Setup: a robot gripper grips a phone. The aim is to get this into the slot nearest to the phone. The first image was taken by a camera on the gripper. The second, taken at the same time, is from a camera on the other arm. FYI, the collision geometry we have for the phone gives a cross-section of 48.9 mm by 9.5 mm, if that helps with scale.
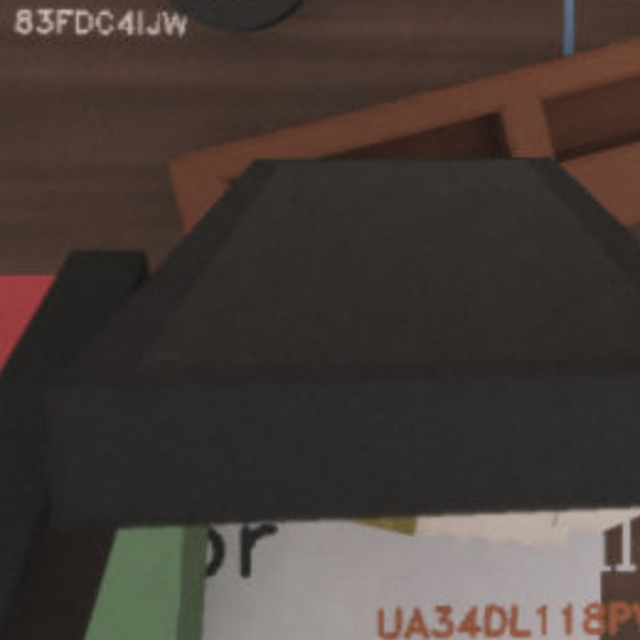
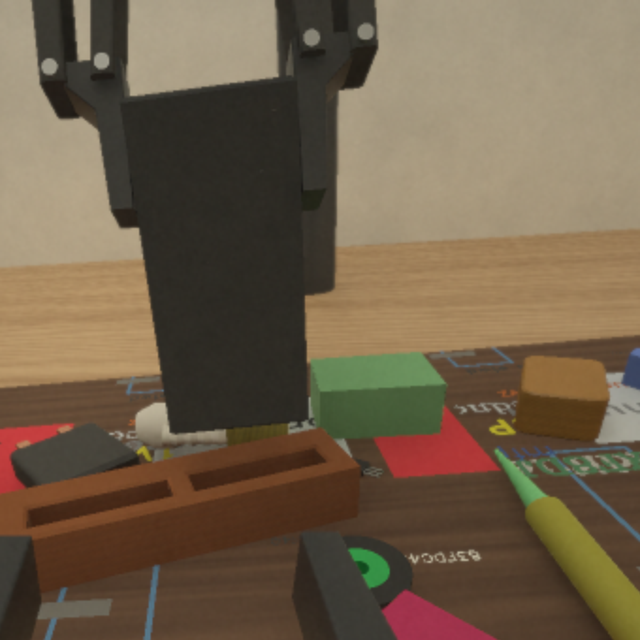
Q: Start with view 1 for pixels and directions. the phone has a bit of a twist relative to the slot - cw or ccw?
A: cw
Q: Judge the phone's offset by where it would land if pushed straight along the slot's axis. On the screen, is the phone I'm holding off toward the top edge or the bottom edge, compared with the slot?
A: top
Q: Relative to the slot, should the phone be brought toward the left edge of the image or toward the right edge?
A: It should be brought toward the left edge.
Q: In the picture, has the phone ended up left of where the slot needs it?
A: No
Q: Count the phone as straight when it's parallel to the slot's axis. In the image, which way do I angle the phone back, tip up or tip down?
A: Tip down
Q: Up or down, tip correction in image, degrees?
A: Down 4.1°
